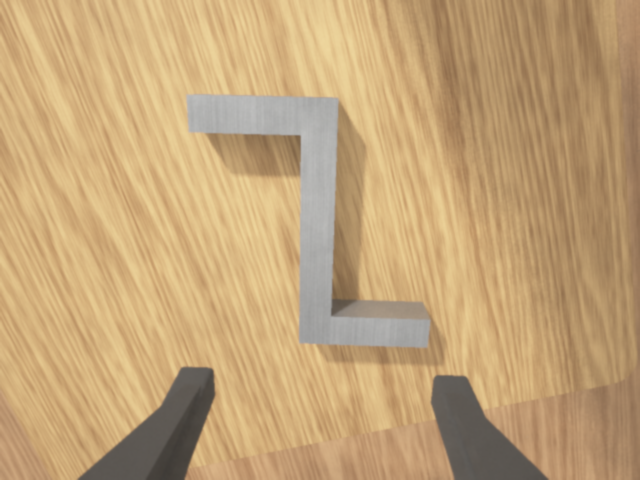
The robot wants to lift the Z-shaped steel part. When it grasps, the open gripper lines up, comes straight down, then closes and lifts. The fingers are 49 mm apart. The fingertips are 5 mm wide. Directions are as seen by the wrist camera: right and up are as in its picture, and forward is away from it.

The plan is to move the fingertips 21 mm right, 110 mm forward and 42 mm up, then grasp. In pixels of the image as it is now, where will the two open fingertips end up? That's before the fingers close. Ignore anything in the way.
[314, 218] and [419, 221]

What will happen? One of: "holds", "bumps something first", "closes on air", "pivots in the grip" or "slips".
bumps something first
